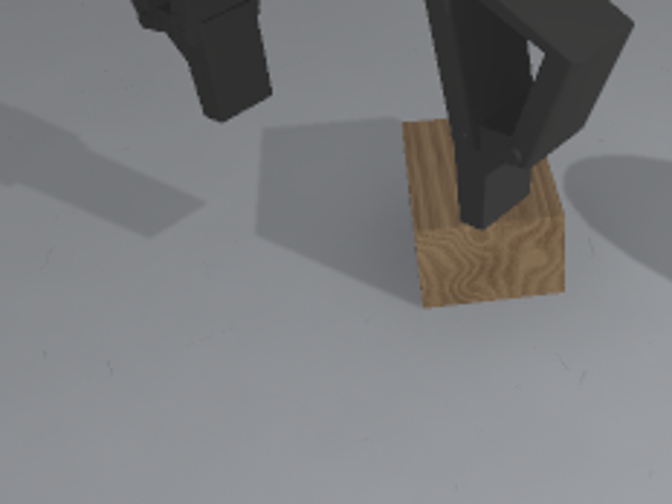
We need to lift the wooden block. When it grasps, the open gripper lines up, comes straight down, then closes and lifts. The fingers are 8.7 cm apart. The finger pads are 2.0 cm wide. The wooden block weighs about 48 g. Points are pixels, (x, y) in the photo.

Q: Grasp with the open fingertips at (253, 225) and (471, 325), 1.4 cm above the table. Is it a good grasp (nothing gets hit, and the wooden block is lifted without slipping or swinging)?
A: No
